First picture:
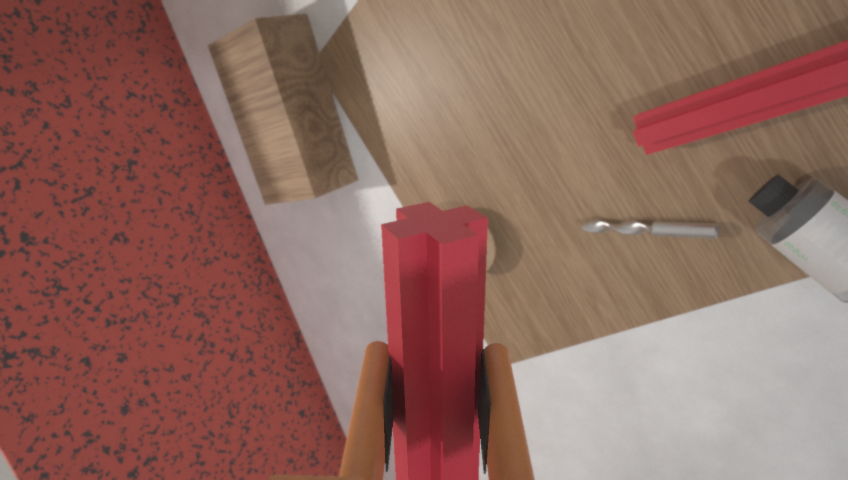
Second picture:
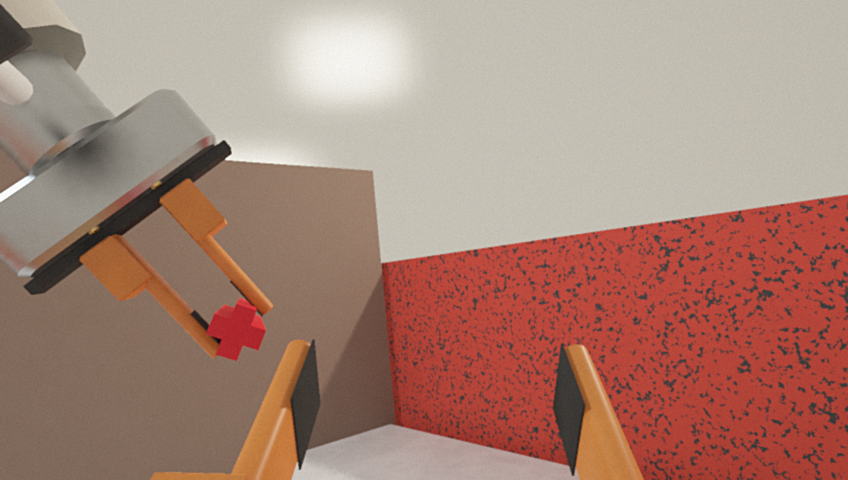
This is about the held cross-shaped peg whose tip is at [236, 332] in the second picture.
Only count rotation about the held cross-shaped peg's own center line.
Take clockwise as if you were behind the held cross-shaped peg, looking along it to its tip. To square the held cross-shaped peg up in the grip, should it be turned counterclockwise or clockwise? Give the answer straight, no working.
counterclockwise
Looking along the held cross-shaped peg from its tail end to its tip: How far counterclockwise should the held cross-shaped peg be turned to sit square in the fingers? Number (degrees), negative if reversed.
29
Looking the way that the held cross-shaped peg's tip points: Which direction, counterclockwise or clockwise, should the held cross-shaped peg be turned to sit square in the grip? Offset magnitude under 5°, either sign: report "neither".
counterclockwise
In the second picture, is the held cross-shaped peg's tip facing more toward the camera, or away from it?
toward
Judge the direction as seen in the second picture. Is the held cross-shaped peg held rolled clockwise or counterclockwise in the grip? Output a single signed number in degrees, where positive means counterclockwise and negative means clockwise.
29
